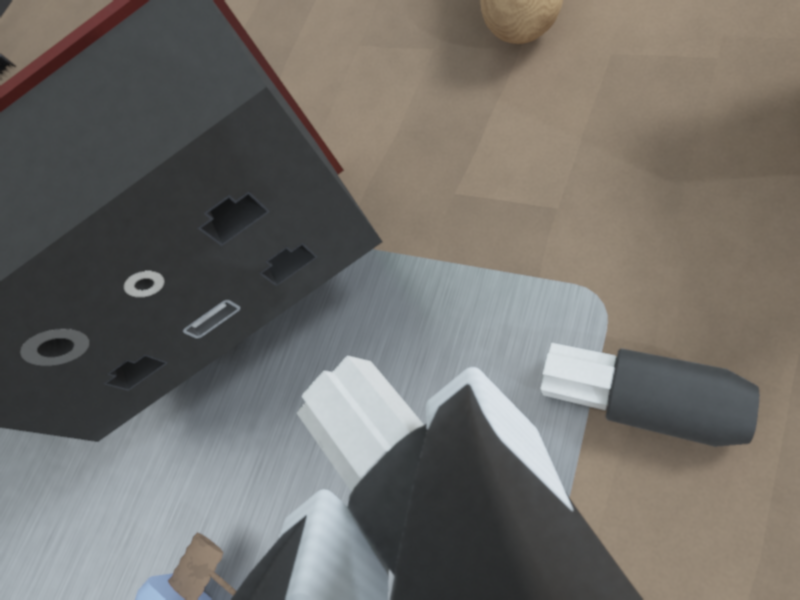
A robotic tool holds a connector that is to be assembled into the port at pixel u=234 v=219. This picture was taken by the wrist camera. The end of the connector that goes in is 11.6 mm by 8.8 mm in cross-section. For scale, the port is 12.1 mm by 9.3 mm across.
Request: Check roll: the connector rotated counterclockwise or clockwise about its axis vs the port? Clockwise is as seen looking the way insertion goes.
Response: Counterclockwise

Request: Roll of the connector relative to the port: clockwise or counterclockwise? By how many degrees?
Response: Counterclockwise, 11°
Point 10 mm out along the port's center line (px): (251, 252)
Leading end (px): (333, 385)
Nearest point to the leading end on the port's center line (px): (331, 414)
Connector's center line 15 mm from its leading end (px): (393, 463)
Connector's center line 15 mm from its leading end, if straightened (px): (379, 474)
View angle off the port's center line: 46°
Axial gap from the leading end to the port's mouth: 48.7 mm
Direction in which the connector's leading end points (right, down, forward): [-0.61, -0.64, 0.47]

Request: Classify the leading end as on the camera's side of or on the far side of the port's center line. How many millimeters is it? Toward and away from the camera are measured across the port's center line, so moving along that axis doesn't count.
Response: Camera's side, 10.0 mm

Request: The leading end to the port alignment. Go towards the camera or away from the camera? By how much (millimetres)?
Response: Away, 10.0 mm

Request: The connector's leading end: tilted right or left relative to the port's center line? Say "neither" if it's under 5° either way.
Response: Left

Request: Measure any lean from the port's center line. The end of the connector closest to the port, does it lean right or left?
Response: It leans left.
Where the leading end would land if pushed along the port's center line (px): (229, 181)

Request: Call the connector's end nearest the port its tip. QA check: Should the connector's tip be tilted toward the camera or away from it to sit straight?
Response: The tip should be tilted 3° toward the camera.

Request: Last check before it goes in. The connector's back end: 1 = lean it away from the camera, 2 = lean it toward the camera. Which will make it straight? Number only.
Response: 1
